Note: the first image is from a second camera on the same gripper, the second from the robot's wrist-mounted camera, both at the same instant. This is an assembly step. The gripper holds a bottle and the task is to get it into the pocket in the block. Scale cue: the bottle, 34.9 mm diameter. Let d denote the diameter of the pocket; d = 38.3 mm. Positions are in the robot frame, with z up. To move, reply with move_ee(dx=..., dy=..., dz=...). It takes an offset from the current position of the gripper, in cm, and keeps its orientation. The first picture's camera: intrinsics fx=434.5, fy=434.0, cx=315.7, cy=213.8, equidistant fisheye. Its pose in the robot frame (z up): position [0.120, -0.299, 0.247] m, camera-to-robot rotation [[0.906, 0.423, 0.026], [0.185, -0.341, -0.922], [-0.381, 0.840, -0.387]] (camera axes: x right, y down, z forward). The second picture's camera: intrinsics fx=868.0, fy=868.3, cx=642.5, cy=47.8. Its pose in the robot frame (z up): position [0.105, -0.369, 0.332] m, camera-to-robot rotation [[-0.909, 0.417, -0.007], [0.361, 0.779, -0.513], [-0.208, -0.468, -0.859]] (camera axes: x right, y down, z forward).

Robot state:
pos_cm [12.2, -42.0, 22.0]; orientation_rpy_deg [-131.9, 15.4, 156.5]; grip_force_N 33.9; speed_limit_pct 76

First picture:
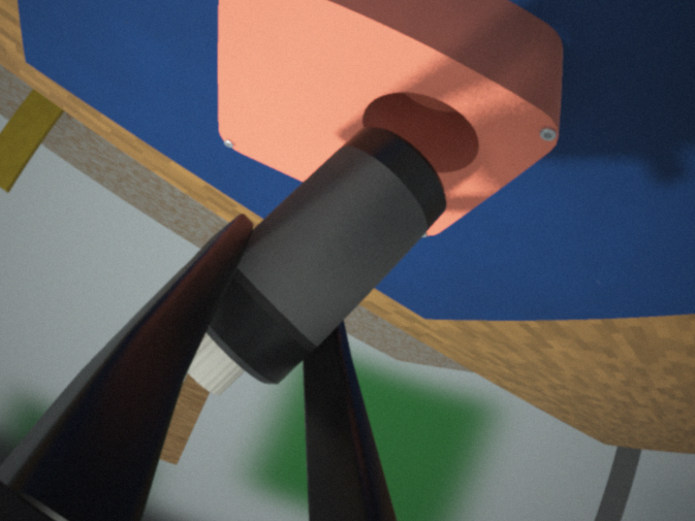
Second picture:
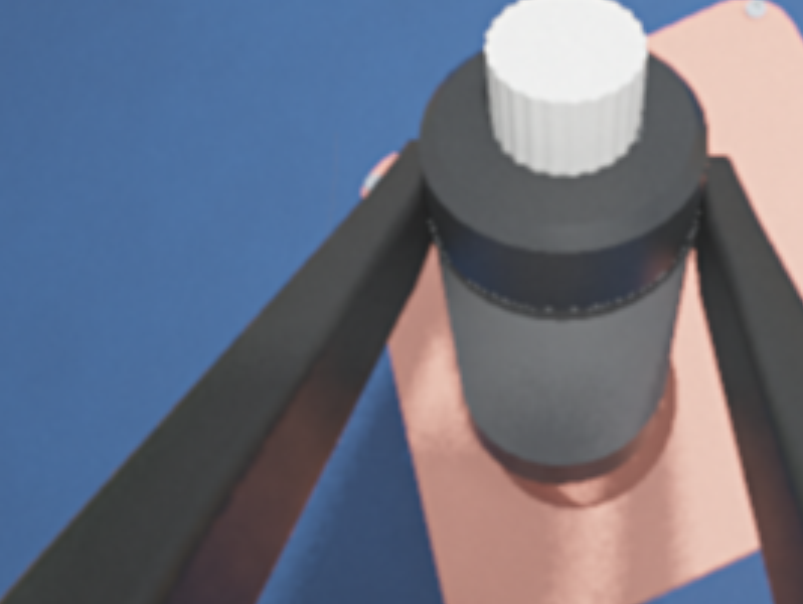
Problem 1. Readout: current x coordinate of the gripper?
12.2
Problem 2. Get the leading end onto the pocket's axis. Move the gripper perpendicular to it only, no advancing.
move_ee(dx=0.1, dy=-0.1, dz=0.0)
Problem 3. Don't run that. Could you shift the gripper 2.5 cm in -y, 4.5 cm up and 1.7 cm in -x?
move_ee(dx=-1.7, dy=-2.5, dz=4.5)
